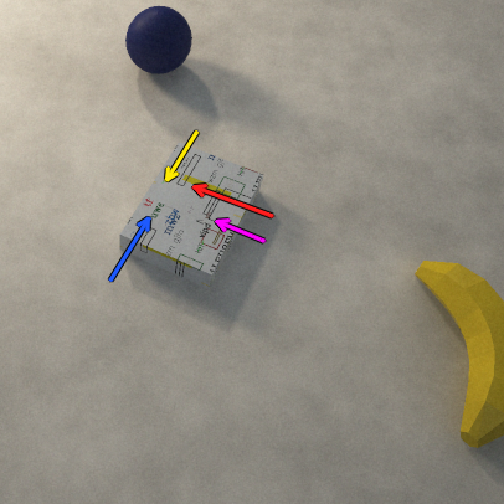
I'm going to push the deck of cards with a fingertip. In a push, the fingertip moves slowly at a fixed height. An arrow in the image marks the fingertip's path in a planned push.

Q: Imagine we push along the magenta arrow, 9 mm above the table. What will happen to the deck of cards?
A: It slides along with almost no turn.
